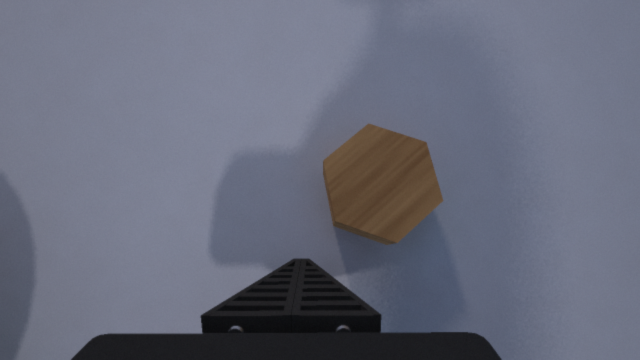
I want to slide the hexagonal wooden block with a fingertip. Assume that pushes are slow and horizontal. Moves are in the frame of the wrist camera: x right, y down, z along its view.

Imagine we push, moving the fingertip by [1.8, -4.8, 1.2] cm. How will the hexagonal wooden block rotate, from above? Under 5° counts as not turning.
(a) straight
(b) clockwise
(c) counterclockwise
b
